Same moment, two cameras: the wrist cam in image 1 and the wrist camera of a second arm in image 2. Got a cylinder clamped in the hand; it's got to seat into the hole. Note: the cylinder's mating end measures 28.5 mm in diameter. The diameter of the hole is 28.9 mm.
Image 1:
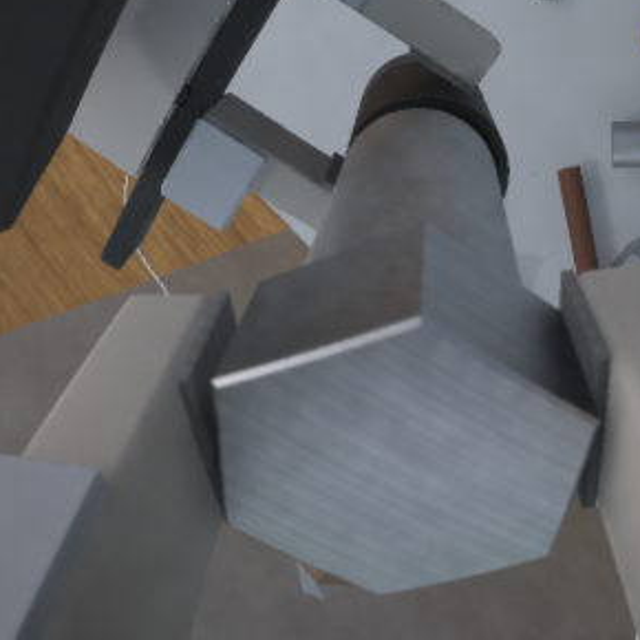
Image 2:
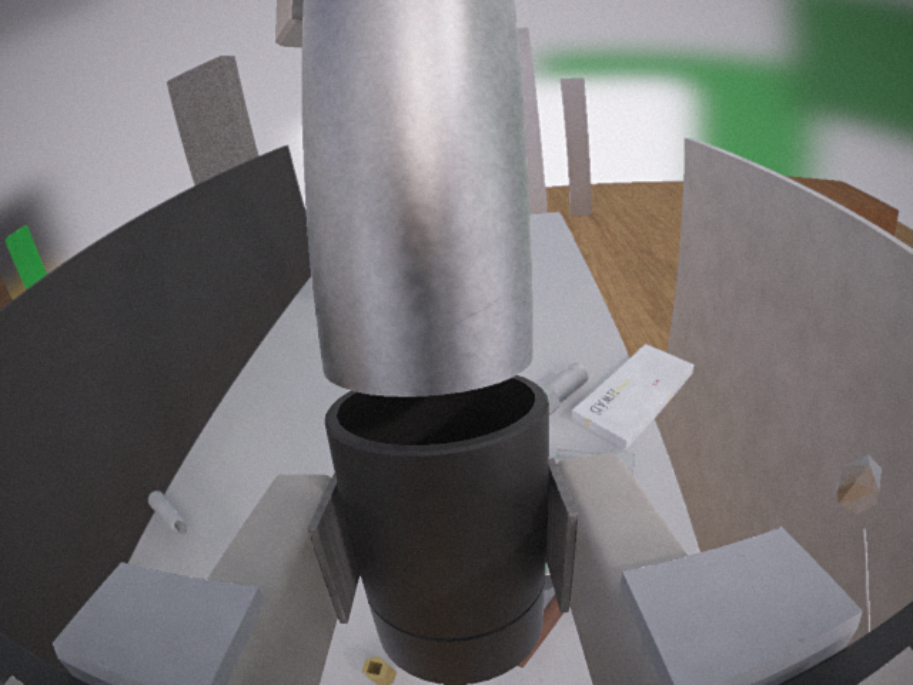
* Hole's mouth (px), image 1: (426, 176)
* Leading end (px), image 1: (419, 183)
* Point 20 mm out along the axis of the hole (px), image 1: (429, 218)
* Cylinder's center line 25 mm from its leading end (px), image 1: (414, 244)
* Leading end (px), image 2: (427, 356)
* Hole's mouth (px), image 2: (435, 400)
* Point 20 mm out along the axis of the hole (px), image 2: (422, 261)
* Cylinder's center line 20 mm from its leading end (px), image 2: (417, 207)
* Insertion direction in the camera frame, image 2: [0.08, 0.97, 0.23]
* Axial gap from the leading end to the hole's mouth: 7 mm
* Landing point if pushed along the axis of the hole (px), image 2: (432, 405)
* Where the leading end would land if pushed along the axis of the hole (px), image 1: (418, 169)

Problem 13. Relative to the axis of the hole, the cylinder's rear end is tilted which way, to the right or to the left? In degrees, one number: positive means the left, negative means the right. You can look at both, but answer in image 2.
-1

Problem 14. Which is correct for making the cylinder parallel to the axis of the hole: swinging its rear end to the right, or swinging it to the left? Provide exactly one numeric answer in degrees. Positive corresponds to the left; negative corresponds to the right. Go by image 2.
+1

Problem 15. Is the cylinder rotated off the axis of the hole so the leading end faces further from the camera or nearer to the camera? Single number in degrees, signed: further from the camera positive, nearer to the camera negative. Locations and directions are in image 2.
+2

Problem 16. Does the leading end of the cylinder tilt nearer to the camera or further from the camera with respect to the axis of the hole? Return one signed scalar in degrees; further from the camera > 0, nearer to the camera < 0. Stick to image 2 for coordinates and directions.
+2

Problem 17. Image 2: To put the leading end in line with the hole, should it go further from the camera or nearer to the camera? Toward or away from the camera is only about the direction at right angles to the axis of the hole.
Further

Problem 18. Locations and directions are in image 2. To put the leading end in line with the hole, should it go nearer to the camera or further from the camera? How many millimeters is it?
2 mm further

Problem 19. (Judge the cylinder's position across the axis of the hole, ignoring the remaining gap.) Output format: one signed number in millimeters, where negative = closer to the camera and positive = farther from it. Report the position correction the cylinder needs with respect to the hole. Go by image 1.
1

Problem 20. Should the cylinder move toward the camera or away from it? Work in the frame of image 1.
away

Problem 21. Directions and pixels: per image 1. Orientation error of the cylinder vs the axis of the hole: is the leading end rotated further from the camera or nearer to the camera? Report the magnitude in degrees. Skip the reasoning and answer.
0 degrees
